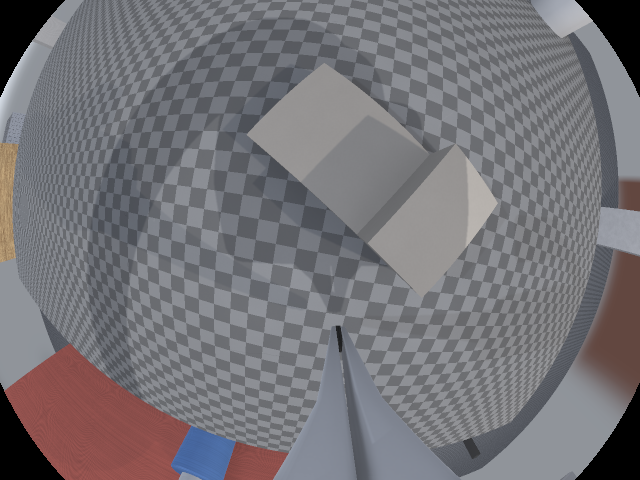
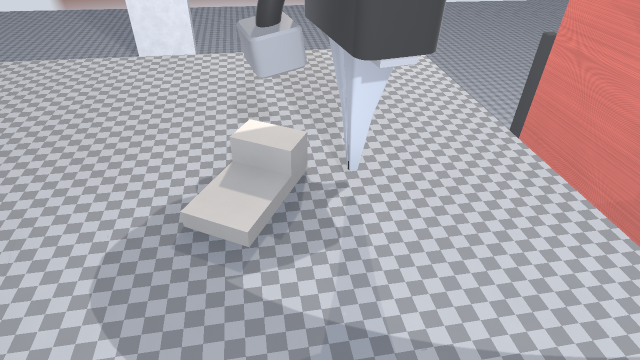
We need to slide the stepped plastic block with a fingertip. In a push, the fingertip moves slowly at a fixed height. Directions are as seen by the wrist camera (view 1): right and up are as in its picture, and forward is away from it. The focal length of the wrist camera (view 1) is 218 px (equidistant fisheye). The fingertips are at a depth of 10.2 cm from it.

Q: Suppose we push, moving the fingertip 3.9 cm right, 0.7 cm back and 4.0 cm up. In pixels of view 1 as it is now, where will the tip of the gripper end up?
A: (420, 251)

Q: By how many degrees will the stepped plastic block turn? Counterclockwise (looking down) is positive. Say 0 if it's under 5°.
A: 19
